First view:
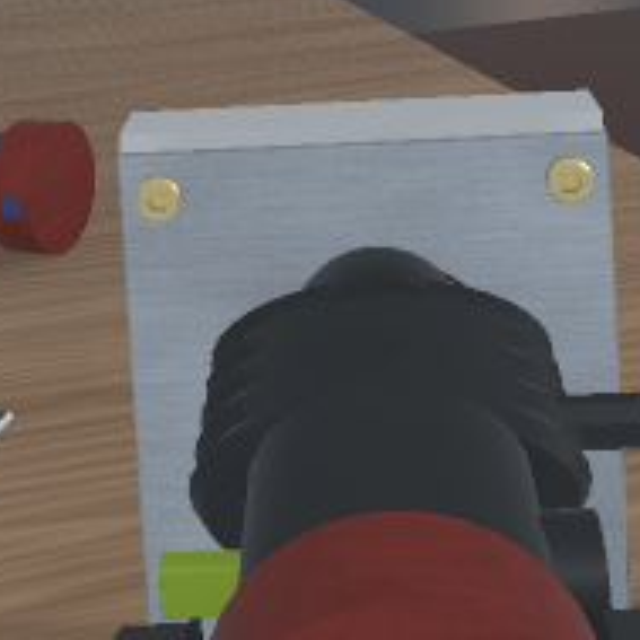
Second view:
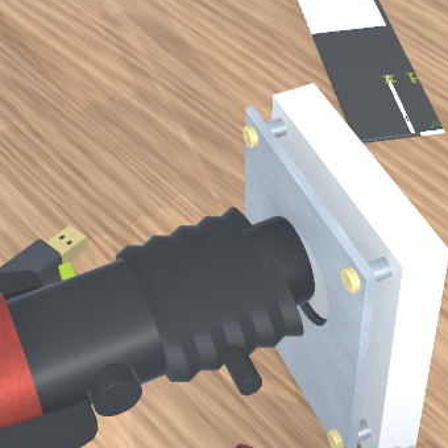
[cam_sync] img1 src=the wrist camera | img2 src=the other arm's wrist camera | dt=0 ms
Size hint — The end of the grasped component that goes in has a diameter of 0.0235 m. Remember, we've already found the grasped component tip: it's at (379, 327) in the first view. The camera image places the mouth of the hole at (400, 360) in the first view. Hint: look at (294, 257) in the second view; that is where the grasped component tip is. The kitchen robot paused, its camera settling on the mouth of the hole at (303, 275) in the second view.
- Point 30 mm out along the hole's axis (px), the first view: (410, 468)
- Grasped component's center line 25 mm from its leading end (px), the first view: (385, 421)
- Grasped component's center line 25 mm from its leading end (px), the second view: (207, 290)
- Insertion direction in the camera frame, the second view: [0.92, -0.26, 0.31]
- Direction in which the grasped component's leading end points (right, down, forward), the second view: [0.91, -0.30, 0.28]
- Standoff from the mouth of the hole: 1.3 mm
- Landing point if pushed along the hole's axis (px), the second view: (299, 255)
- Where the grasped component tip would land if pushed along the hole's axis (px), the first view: (378, 323)
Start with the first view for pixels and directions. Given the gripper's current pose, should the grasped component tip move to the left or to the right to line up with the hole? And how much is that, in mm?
2.4 mm right
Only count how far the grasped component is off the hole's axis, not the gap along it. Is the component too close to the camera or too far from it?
Too close
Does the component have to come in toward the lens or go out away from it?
out
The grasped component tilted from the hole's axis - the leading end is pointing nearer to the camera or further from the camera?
Nearer
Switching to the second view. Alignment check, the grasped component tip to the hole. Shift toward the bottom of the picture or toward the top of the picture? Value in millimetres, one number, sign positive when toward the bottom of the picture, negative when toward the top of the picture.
5.2
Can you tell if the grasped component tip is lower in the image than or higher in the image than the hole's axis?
Higher
